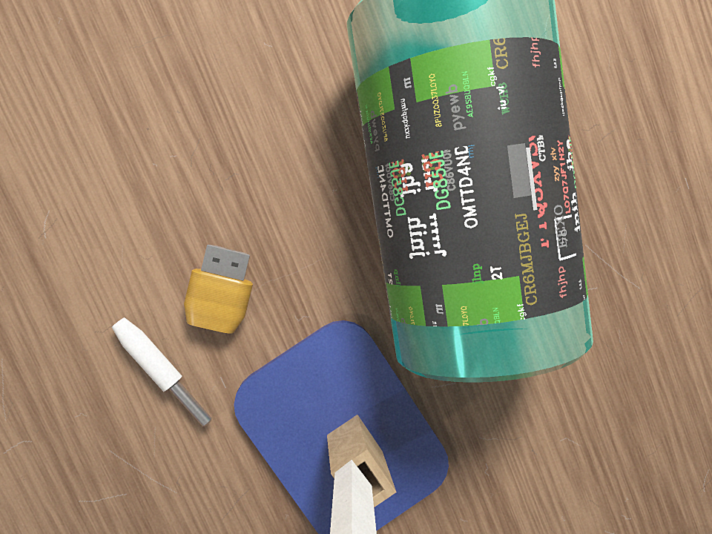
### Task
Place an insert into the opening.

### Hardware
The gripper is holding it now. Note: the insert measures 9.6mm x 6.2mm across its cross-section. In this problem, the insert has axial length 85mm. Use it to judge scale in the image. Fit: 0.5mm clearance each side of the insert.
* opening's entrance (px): [363, 483]
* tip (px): [353, 479]
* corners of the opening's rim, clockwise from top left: [343, 475], [364, 462], [383, 490], [363, 504]
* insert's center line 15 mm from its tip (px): [353, 502]
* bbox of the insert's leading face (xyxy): [334, 459, 371, 498]
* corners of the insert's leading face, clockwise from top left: [334, 472], [351, 459], [371, 485], [354, 498]
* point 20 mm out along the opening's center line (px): [372, 522]
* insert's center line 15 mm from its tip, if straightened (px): [358, 507]

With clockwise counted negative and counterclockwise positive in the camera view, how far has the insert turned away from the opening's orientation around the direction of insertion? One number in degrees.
+4°

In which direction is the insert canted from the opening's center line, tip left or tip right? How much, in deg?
4° right

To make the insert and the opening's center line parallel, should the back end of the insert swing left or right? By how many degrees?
4° right

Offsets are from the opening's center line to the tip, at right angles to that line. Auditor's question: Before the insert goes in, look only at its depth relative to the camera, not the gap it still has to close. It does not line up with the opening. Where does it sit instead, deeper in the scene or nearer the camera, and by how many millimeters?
Nearer the camera, 2.9 mm

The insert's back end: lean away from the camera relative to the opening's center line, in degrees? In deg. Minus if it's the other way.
-6

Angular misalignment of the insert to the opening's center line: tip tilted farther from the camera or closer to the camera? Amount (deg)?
6° farther
